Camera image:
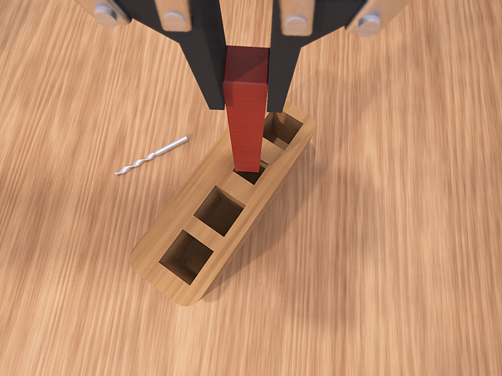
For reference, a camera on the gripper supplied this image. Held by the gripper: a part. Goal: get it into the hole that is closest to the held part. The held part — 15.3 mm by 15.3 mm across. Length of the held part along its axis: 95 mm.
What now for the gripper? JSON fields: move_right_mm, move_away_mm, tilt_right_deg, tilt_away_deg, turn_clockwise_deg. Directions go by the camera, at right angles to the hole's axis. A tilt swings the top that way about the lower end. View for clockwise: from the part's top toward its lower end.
{"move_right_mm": 1.8, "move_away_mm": -3.2, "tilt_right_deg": 0, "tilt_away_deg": -1, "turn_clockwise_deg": 31}
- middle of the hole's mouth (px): (250, 167)
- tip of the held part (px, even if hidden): (247, 160)
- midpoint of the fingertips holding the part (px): (247, 85)
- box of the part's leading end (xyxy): [236, 150, 259, 171]
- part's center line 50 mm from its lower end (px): (247, 125)
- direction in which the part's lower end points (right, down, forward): [-0.01, 0.26, 0.96]
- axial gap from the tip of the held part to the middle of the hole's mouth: 4.5 mm
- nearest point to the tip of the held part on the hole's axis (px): (250, 165)
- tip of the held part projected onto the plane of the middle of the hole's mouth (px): (247, 163)
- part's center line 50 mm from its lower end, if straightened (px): (246, 126)
